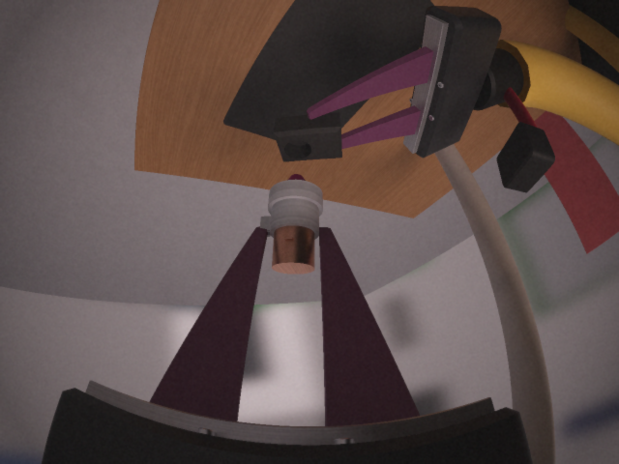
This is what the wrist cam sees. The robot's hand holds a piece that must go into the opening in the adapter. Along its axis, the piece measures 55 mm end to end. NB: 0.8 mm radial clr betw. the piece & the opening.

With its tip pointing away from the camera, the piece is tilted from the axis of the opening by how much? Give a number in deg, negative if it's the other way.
0
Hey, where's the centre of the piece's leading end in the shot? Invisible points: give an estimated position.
(296, 177)
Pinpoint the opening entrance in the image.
(298, 149)
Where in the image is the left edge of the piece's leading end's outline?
(290, 177)
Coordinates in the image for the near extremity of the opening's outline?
(298, 140)
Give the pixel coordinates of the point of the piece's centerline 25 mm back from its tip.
(295, 215)
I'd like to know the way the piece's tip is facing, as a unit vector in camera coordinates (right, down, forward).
[0.01, -0.91, 0.40]
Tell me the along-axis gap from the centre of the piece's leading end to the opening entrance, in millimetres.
23
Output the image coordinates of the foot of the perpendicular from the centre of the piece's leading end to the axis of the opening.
(296, 177)
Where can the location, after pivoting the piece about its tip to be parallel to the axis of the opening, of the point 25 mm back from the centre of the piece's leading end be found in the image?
(295, 215)
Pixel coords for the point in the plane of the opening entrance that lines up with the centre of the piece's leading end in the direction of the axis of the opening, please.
(298, 149)
